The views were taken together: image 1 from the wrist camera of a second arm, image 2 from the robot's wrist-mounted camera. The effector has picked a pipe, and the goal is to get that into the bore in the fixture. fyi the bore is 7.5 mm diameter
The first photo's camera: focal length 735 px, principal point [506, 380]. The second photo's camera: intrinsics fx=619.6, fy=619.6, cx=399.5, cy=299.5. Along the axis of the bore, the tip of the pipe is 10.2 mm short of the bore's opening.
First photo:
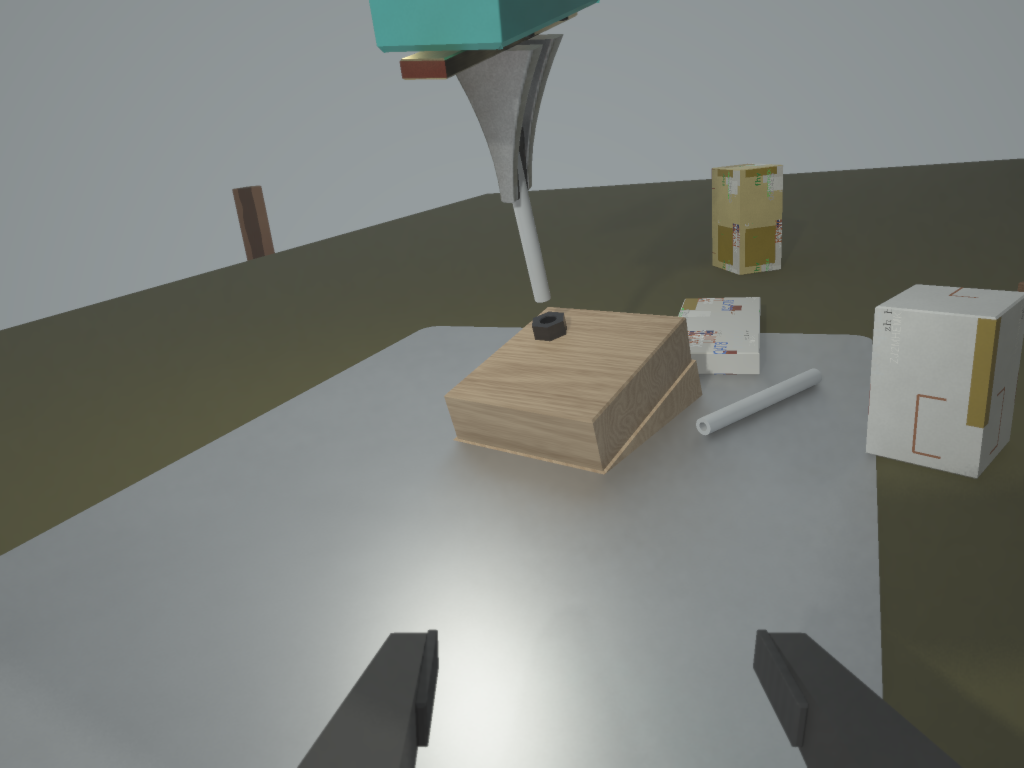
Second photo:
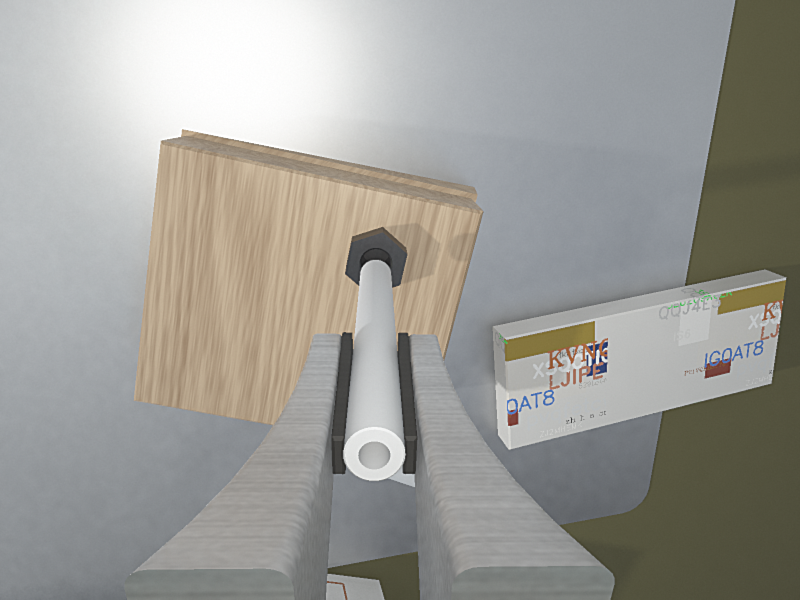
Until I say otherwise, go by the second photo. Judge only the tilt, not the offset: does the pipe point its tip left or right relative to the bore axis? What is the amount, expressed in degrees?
0°
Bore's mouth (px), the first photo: [547, 319]
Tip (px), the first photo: [543, 298]
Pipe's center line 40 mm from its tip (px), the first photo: [523, 211]
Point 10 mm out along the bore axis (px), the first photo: [543, 299]
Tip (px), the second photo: [375, 274]
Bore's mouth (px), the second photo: [376, 264]
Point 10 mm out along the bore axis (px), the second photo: [375, 274]
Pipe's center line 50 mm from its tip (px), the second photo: [375, 361]
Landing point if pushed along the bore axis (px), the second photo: [375, 263]
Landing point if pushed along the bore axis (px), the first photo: [547, 319]
